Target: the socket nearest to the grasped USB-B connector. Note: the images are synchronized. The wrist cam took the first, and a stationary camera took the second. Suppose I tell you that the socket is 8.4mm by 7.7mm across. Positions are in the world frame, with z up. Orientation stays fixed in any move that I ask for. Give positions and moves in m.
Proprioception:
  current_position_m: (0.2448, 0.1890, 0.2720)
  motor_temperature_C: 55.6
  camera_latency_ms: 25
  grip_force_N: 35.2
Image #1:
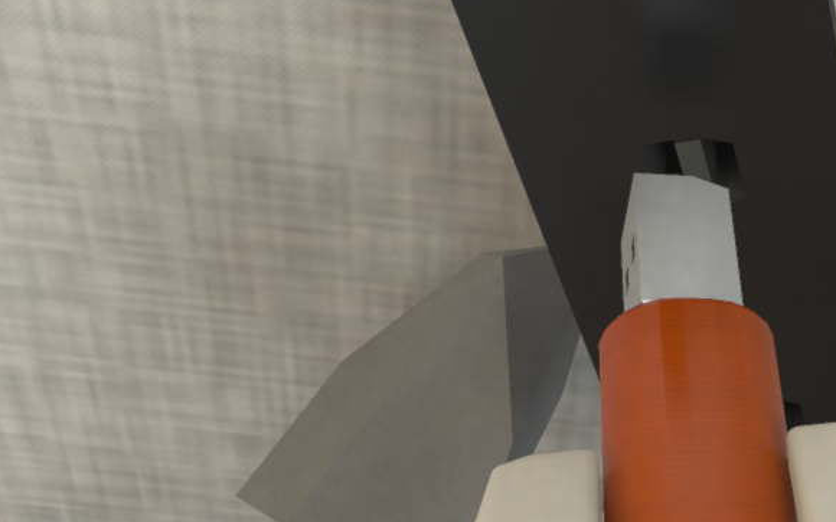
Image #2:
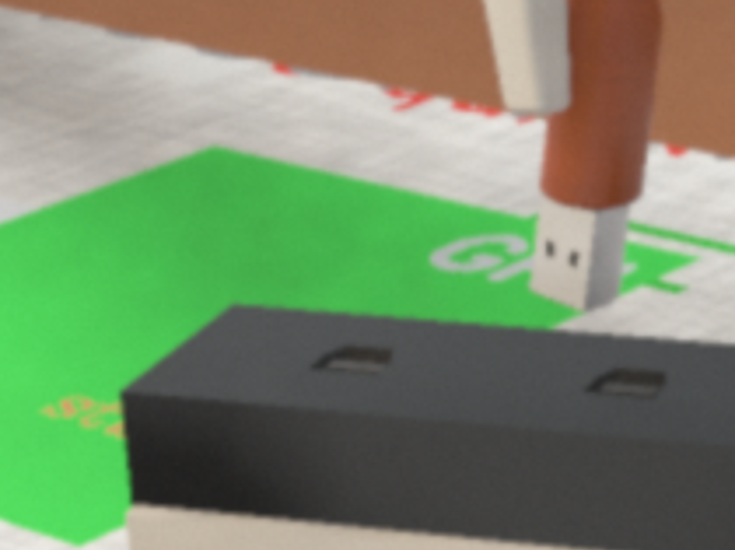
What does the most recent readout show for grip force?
35.2 N

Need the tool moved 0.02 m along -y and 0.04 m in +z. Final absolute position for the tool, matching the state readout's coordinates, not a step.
(0.2448, 0.1690, 0.3120)
